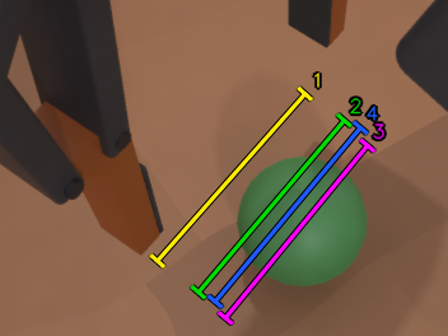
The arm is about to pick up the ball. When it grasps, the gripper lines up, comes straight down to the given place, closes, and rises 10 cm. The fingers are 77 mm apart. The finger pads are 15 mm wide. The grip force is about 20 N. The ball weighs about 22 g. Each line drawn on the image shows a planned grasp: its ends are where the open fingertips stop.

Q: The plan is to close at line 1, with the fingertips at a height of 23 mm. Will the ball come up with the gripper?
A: No
